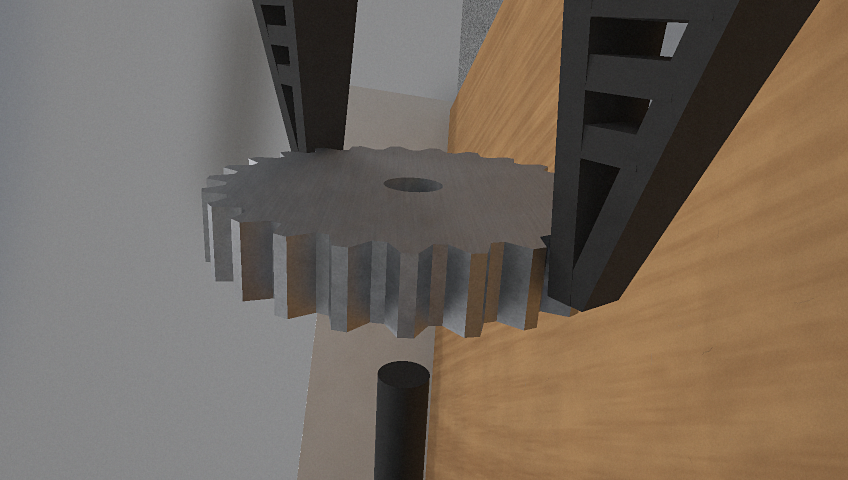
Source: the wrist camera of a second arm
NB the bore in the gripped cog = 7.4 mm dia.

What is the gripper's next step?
It's lined up and straight, so guide it straight on.
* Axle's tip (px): (403,374)
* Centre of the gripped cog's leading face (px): (410,247)
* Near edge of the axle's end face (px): (403,388)
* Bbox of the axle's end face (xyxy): [377, 360, 429, 388]
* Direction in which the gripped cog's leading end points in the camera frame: [-0.05, 0.95, 0.32]
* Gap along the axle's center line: 18.5 mm
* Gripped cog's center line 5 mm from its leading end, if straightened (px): (412,210)
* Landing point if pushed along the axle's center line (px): (403,374)
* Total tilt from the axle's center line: 0°
